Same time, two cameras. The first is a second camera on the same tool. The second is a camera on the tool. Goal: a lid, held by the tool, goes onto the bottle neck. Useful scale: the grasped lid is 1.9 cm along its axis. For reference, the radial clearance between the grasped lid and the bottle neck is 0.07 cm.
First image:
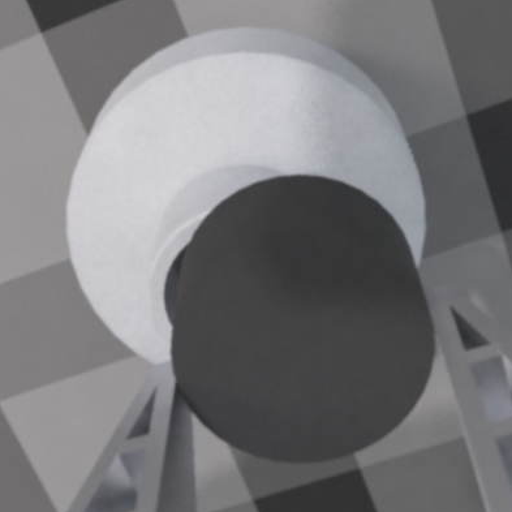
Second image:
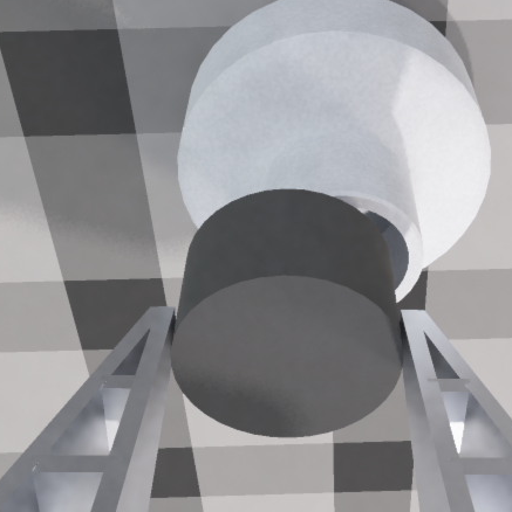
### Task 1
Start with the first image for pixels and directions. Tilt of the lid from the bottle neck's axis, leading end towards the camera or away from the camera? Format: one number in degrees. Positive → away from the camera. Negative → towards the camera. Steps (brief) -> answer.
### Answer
Leading end at x=296, y=285
10 mm back along its center line: x=299, y=318
If it were straight, that would be at x=299, y=318
The difference has a component of 0.0 px away from the camera
At about 7.02 px/mm, that's 0.0 / 7.02 = 0.0 mm
Its back end leans asin(0.0 / 10) = 0° that way
Answer: 0
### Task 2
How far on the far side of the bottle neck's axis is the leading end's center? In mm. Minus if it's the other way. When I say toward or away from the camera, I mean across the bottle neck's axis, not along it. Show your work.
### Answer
The first image: leading end at x=296, y=285, bottle neck at x=242, y=297
The second image: leading end at x=289, y=271, bottle neck at x=339, y=262
Let g be the gap along the axis, d the offset away from the first image's camera, and s the offset to the right in the first image
s ≈ 7.5 mm
In the first image it looks -1.8 mm out along the axis: 0.42 g + 0.9 d - 0.05 s = -1.8
In the second image it looks 1.0 mm out along the axis: 0.64 g - 0.72 d - 0.28 s = 1.0
Solving: g = 2.0 mm, d = -2.5 mm
Answer: -2.5
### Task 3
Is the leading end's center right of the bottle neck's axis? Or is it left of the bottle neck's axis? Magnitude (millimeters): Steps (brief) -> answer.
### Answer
Leading end at x=296, y=285, bottle neck at x=242, y=297
Gap along the axis ≈ 2.0 mm
Pushed straight on, it lands at x=296, y=279
Its miss has a component of 54.4 px right
Scale that way ≈ 7.27 px/mm
Offset = 54.4 / 7.27 = 7.5 mm
Answer: 7.5 mm right
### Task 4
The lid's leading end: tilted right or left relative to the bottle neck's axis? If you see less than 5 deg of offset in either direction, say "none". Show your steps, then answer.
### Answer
Leading end at x=296, y=285
10 mm back along its center line: x=299, y=318
If it were straight, that would be at x=299, y=318
The difference has a component of 0.0 px right
At about 7.85 px/mm, that's 0.0 / 7.85 = 0.0 mm
Its back end leans asin(0.0 / 10) = 0° that way
Answer: none
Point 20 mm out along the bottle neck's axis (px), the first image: x=240, y=366
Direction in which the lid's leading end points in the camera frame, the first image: [0.06, -0.47, 0.88]
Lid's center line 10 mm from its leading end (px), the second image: x=288, y=315
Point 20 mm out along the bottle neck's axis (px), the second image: x=344, y=354
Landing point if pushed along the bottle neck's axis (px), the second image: x=289, y=263
